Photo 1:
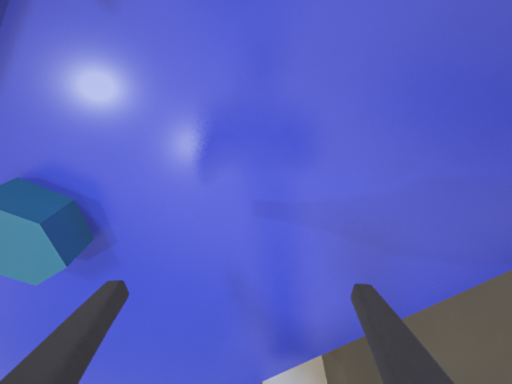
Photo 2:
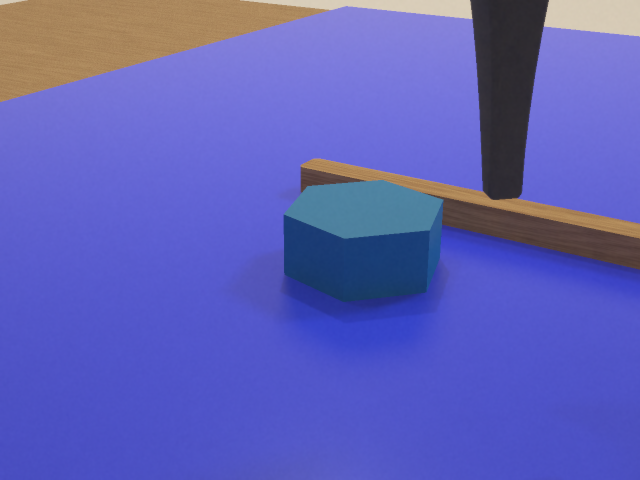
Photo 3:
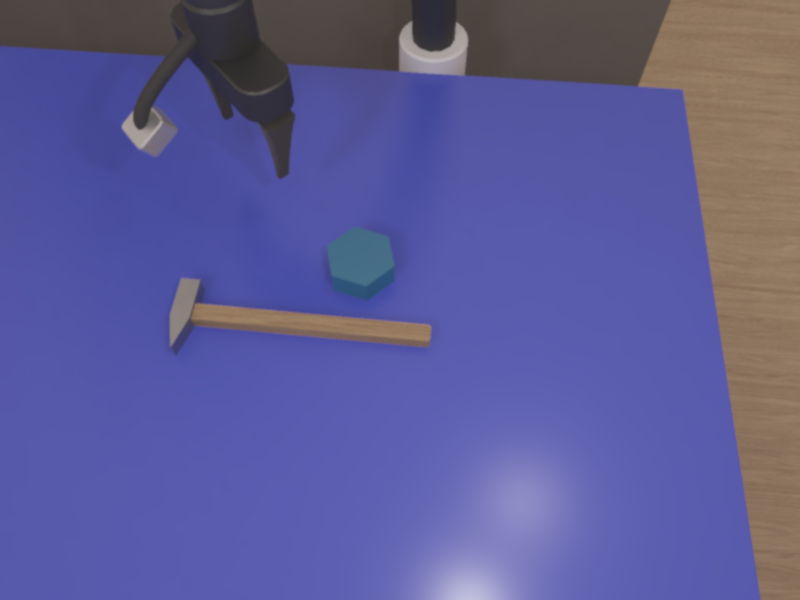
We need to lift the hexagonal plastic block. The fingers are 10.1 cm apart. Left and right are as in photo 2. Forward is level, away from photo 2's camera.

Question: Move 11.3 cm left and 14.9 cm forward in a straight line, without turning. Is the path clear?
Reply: Yes
